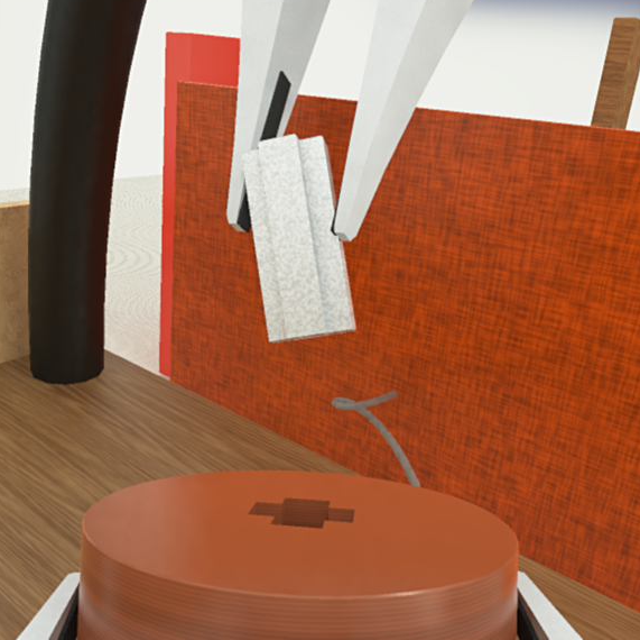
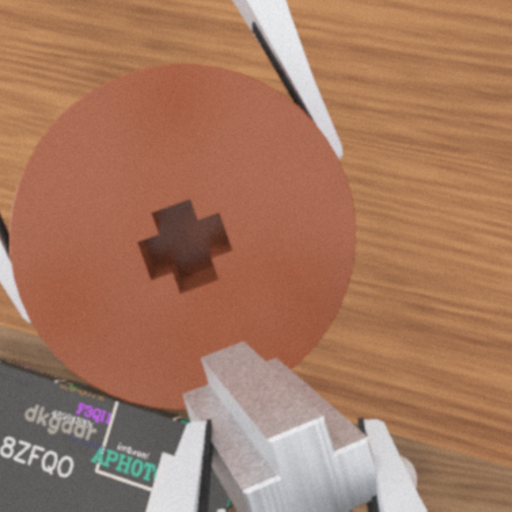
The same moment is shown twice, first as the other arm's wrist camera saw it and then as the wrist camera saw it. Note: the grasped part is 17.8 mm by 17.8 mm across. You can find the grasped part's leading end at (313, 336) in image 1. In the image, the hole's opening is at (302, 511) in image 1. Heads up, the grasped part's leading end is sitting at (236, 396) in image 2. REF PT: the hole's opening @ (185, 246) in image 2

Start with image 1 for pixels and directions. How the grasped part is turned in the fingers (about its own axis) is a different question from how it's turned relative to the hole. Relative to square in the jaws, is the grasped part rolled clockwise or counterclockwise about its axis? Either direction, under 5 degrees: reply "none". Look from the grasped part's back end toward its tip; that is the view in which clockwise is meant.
counterclockwise

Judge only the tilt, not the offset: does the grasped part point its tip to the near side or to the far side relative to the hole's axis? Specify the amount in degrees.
near side, 2 degrees

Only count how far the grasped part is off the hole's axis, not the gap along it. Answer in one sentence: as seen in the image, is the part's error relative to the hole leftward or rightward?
Its error is rightward.

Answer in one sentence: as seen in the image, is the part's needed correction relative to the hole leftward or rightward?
Its needed correction is leftward.

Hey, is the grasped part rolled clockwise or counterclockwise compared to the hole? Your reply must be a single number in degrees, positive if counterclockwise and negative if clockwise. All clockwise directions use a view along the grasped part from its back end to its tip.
-3

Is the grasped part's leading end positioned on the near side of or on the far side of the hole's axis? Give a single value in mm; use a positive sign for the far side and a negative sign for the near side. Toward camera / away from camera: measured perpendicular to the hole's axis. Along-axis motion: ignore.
22.7
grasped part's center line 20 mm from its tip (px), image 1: (299, 245)
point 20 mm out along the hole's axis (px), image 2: (186, 265)
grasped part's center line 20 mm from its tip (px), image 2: (268, 435)
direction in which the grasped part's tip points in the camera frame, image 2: [-0.25, 0.04, 0.97]
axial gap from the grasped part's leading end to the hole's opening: 31.3 mm
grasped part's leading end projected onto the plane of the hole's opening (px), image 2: (225, 343)
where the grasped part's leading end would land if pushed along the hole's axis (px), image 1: (309, 483)

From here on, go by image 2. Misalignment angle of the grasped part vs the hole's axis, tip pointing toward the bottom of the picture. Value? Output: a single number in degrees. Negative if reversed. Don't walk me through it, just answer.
3
